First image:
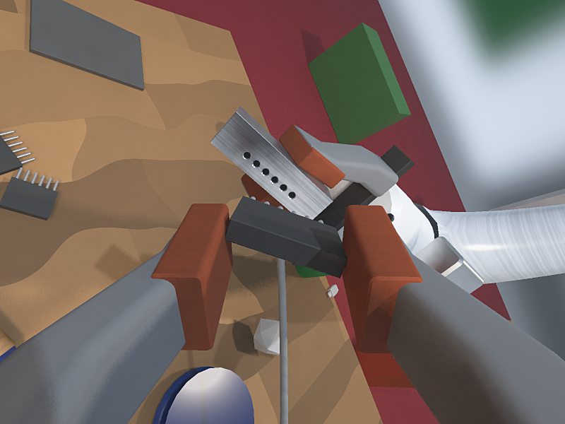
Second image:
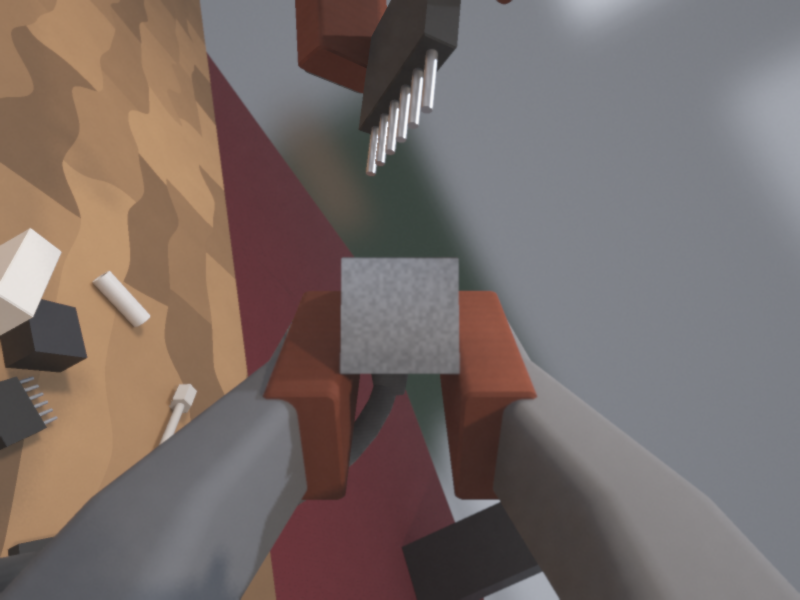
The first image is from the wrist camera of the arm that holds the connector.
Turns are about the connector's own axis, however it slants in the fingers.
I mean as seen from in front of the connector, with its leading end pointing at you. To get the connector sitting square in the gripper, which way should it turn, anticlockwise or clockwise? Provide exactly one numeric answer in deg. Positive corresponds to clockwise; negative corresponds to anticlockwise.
19
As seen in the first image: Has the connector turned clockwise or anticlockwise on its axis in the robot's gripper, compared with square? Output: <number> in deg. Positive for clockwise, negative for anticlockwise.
19
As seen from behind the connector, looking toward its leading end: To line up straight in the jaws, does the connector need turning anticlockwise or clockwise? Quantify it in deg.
anticlockwise, 19 degrees
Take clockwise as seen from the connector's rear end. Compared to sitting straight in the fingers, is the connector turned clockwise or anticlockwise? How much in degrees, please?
clockwise, 19 degrees
